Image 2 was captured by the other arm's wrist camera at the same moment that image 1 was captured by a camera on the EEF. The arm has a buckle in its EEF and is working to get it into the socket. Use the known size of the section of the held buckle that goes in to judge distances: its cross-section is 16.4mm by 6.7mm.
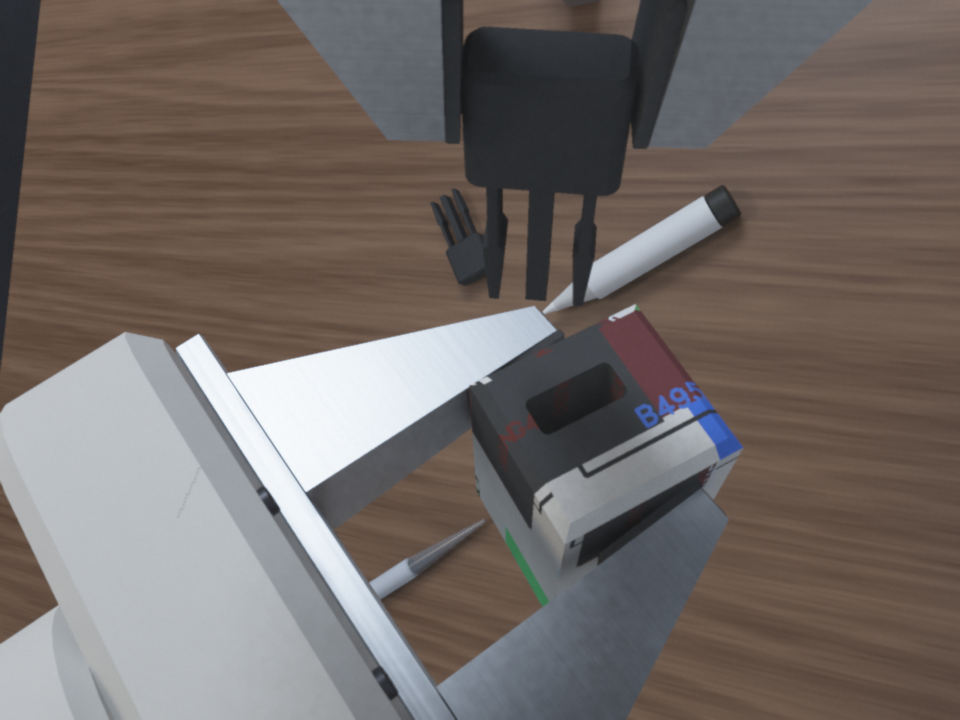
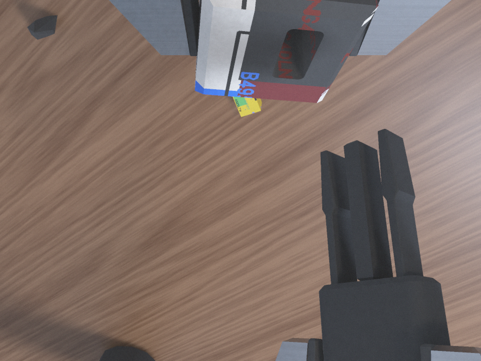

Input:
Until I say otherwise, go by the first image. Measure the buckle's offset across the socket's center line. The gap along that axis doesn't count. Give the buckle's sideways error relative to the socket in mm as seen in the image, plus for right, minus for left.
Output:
-8 mm
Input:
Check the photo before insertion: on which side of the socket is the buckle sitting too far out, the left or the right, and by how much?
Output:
The left, 8 mm
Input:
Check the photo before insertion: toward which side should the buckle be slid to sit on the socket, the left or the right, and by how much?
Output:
The right, 8 mm
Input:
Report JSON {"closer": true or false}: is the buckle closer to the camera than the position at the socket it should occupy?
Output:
{"closer": false}
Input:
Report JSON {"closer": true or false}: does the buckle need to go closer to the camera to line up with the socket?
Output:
{"closer": true}
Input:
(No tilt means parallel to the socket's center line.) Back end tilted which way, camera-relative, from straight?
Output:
Away from the camera.
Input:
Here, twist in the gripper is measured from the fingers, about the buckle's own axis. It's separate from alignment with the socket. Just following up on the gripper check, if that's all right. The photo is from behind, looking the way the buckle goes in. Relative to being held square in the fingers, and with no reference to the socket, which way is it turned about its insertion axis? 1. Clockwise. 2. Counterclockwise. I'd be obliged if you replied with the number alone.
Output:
1
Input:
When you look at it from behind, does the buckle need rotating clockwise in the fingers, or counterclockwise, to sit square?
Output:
counterclockwise
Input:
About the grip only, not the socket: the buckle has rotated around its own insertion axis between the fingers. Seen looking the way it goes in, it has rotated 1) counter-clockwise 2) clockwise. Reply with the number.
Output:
2
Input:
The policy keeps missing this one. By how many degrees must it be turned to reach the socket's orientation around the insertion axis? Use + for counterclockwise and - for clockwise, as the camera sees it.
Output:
35.1°
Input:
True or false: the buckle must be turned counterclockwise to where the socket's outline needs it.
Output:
True
